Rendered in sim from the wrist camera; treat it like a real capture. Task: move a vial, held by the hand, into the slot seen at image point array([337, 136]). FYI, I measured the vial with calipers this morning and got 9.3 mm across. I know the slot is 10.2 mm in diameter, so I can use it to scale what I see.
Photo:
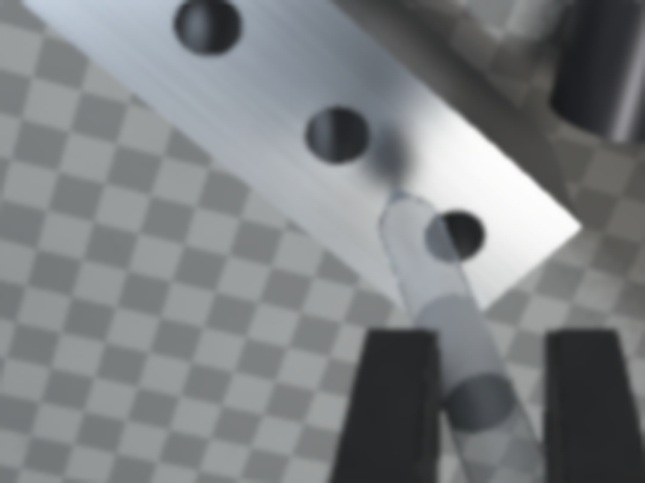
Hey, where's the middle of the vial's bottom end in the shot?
(397, 195)
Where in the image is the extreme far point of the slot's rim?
(339, 165)
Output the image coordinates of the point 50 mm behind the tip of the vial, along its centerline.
(481, 406)
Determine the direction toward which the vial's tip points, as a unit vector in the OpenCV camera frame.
[-0.27, -0.43, 0.86]
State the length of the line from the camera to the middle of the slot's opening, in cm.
20.4 cm
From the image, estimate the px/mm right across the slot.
6.6
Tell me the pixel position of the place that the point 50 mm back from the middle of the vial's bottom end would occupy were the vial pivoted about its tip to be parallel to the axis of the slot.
(417, 398)
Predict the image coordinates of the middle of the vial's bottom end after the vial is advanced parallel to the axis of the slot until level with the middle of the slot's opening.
(396, 186)
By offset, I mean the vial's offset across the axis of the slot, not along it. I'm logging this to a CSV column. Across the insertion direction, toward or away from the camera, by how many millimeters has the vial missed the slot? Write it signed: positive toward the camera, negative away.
-9.5
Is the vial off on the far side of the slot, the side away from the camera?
Yes
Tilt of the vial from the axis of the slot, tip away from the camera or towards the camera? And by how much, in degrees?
Towards, 3 deg
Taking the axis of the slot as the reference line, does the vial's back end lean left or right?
Right
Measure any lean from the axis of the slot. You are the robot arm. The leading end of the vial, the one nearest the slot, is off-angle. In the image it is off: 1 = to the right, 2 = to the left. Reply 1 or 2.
2
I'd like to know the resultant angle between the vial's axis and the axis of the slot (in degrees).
10 deg
